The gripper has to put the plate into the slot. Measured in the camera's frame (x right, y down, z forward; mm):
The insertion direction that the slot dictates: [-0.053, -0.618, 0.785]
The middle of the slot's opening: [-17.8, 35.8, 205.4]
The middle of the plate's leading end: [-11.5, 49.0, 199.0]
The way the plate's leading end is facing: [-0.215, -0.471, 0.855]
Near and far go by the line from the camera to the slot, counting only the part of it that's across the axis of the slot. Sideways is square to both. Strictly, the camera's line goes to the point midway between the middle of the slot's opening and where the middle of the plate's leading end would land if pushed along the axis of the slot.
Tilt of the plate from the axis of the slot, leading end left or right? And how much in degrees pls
Left, 9°

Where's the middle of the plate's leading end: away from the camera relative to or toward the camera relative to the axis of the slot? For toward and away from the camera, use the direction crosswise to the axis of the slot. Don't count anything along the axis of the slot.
Away

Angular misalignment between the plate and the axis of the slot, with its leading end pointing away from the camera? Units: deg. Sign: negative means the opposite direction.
10

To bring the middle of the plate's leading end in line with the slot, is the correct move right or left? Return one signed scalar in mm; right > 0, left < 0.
-6.0
